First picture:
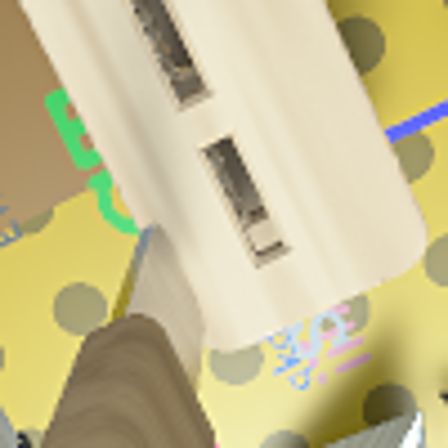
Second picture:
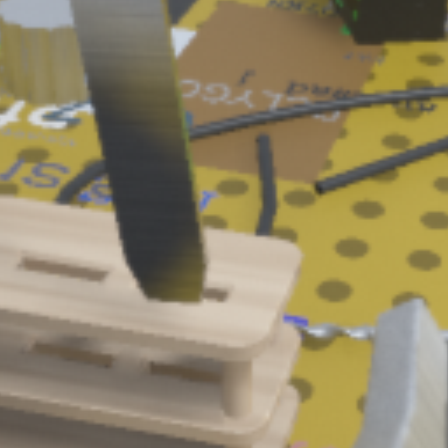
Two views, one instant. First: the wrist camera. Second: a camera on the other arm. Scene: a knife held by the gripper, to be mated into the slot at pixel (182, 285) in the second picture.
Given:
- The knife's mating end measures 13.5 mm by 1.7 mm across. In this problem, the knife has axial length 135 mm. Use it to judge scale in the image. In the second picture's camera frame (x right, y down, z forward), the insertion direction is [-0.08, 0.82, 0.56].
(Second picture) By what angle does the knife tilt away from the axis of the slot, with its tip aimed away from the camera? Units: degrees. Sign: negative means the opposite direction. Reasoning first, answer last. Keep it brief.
Tip at (174, 300)
50 mm back along its center line: (120, 15)
If it were straight, that would be at (159, 17)
The difference has a component of 4.7 px farther from the camera
At about 3.05 px/mm, that's 4.7 / 3.05 = 1.5 mm
Its back end leans asin(1.5 / 50) = 2° that way, so its tip points closer to the camera
Answer: -2

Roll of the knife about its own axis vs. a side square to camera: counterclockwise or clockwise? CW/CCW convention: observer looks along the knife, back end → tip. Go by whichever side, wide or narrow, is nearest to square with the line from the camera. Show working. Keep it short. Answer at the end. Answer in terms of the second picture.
Across its tip, its midline runs from (147, 298) to (201, 303)
Square to the camera, that would run from (146, 306) to (202, 295)
So it's rolled about 26° clockwise
Answer: clockwise

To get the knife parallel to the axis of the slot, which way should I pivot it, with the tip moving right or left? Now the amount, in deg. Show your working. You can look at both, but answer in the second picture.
Tip at (174, 300)
50 mm back along its center line: (120, 15)
If it were straight, that would be at (159, 17)
The difference has a component of 39.1 px left
At about 7.41 px/mm, that's 39.1 / 7.41 = 5.3 mm
Its back end leans asin(5.3 / 50) = 6° that way, so its tip points right
Answer: left, 6°

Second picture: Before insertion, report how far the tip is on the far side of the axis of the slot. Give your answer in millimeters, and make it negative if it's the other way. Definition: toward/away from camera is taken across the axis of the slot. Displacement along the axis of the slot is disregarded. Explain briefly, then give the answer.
The second picture: tip at (174, 300), slot at (182, 285)
The first picture: tip at (177, 264), slot at (244, 198)
Let g be the gap along the axis, d the offset away from the second picture's camera, and s the offset to the right in the second picture
s ≈ -1.4 mm
In the second picture it looks -2.4 mm out along the axis: 0.8 g + 0.6 d = -2.4
In the first picture it looks -9.4 mm across the axis (right is positive): 0.82 d + 0.58 s = -9.4
Solving: g = 4.9 mm, d = -10.5 mm
Answer: -10.5
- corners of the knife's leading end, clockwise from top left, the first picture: (157, 232), (163, 229), (196, 296), (190, 299)
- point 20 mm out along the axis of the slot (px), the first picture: (253, 244)
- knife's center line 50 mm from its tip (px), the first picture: (153, 370)
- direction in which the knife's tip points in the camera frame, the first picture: [0.09, -0.27, 0.96]
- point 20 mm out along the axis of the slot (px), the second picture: (177, 187)
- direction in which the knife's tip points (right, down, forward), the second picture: [0.03, 0.83, 0.56]
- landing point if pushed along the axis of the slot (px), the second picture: (175, 324)
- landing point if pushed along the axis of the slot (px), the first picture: (176, 253)

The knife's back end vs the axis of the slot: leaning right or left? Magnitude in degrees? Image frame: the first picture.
left, 3°

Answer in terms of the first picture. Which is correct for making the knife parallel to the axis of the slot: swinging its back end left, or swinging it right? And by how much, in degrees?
right, 3°
